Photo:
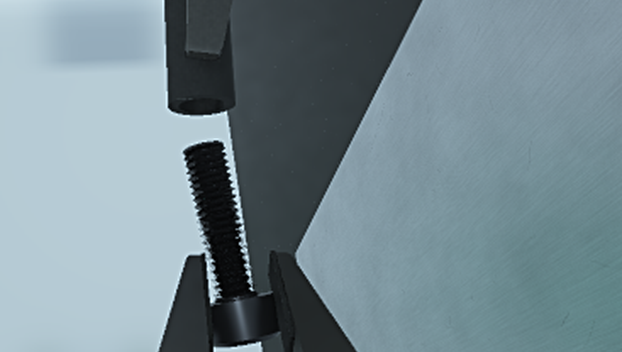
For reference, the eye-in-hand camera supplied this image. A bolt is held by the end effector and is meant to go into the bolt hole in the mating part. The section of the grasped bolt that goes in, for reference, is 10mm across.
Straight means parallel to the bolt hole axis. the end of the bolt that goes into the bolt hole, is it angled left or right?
left
